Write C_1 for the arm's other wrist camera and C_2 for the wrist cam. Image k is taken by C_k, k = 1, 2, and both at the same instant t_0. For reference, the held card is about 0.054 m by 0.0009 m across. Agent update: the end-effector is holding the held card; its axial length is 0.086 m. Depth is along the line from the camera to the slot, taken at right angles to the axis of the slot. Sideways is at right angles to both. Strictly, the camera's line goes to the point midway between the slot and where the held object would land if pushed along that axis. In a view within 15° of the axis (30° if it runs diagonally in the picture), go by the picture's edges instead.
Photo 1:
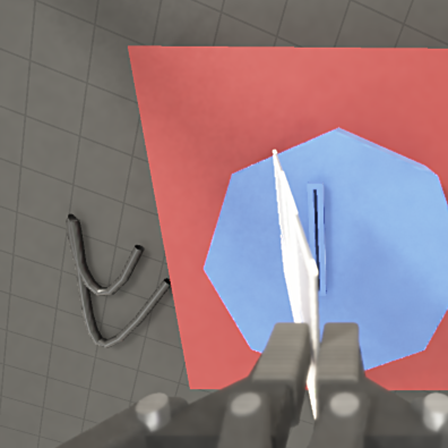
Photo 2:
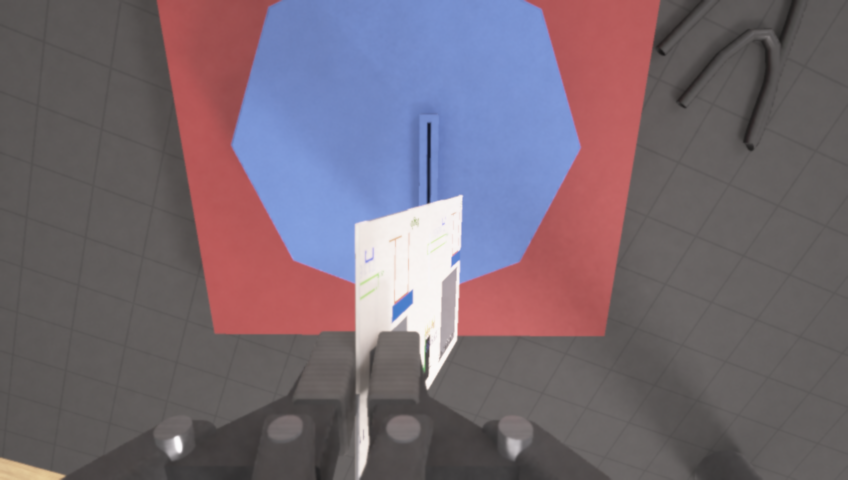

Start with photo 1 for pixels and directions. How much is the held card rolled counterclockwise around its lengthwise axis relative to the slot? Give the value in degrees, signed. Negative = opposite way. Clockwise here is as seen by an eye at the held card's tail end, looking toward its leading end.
0
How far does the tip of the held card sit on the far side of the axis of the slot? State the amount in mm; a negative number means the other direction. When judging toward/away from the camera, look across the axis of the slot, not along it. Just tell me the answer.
-14.2
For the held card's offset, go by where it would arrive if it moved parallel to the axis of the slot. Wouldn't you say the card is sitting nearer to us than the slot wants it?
Yes
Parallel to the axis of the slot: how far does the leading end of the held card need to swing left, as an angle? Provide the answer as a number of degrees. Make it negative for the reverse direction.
-19
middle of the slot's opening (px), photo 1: (316, 242)
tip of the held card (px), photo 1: (280, 215)
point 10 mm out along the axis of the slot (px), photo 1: (314, 249)
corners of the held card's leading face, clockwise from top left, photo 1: (273, 154), (276, 153), (286, 267), (284, 267)
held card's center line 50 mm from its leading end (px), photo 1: (297, 283)
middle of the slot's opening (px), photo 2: (428, 190)
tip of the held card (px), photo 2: (458, 269)
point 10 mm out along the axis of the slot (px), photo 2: (428, 196)
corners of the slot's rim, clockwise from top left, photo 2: (427, 124), (431, 124), (429, 250), (425, 250)
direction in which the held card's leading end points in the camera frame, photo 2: [0.29, -0.15, 0.95]
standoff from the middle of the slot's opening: 30.4 mm
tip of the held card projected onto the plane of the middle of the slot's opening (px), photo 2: (453, 241)
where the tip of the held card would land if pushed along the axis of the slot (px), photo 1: (293, 199)
